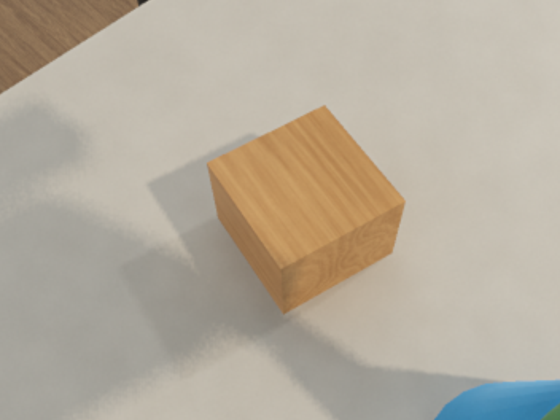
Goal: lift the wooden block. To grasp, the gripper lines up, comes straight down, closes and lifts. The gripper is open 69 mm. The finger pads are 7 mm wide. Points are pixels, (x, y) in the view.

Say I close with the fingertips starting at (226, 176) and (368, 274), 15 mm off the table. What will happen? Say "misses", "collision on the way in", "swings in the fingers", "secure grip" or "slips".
secure grip
